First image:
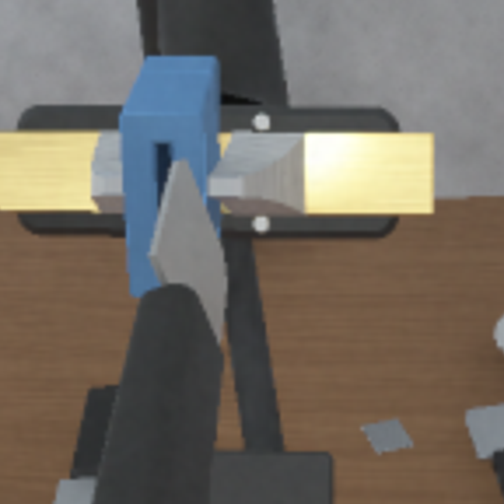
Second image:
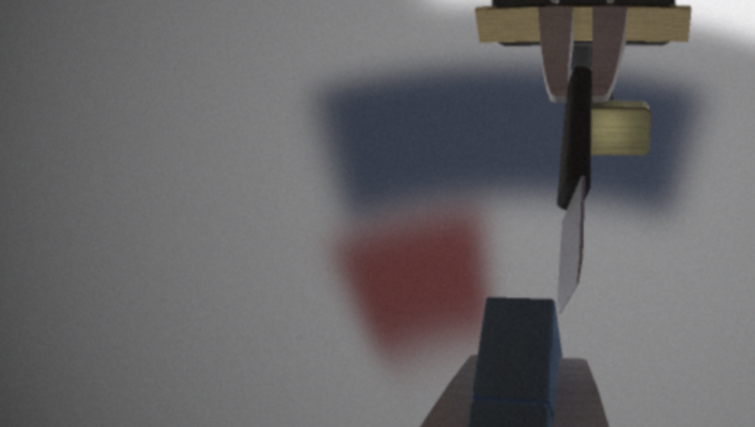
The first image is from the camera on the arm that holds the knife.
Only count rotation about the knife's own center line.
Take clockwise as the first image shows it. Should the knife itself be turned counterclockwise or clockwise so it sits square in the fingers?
clockwise

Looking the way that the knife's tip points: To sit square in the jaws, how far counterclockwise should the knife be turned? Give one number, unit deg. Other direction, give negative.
-18

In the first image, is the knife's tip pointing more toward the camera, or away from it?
away

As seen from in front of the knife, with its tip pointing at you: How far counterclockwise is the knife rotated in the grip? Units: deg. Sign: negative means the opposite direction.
-18
